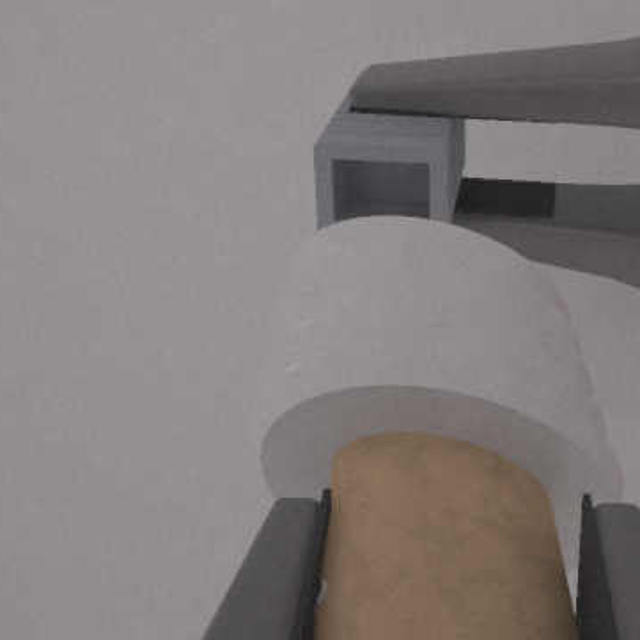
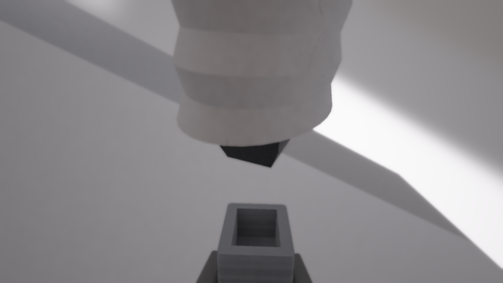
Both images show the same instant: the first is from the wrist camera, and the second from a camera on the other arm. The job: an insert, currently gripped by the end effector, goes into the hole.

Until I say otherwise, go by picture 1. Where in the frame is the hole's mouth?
[380, 193]

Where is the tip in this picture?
[429, 270]

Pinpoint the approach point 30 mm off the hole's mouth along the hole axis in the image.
[342, 286]

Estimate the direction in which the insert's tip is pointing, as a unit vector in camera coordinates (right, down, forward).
[-0.04, -0.32, 0.95]

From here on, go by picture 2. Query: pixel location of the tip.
[260, 148]

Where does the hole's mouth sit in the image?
[256, 225]

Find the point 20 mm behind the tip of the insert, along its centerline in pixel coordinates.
[268, 37]

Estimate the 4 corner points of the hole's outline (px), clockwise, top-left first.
[237, 208], [276, 209], [281, 247], [231, 245]

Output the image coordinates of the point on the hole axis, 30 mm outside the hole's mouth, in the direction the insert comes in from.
[259, 111]

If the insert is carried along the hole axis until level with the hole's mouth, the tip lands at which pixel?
[257, 256]

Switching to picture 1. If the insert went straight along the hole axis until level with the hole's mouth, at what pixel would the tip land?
[449, 194]

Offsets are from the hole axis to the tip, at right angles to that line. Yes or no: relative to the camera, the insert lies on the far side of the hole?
No

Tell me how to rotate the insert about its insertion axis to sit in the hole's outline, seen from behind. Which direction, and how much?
Counterclockwise, 20 degrees

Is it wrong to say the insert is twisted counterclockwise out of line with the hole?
Yes

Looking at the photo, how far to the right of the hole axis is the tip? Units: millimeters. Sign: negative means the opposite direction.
10.8

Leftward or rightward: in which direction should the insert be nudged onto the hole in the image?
Leftward

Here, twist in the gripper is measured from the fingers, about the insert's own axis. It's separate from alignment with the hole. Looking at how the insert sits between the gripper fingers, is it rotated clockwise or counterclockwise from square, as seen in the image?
Clockwise

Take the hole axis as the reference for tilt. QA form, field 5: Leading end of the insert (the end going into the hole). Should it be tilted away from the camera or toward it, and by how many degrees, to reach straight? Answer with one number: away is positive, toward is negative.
-5°

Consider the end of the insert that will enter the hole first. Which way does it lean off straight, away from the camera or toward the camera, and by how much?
Away from the camera, 5°
